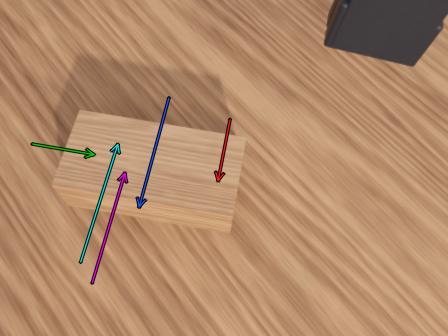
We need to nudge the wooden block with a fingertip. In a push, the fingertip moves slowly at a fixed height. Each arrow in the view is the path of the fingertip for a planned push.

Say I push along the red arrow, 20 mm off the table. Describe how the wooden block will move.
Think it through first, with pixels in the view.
The push goes from (230, 119) to (218, 180).
In the view, it goes mostly down.
The center of mass is at (155, 172). Projected to the push's height, it's at (154, 168).
The push's line passes right of the center of mass.
Pushing down, right of the center of mass, turns it clockwise.
Answer: It slides, and turns clockwise by about 25° (seen from above).
